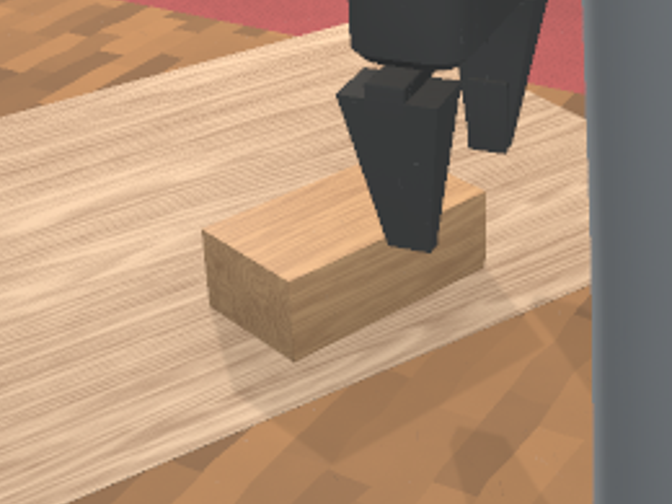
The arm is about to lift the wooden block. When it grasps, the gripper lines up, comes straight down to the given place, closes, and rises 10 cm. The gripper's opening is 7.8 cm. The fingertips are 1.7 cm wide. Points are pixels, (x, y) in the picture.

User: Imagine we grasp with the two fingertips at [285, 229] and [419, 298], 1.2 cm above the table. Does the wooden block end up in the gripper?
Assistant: Yes
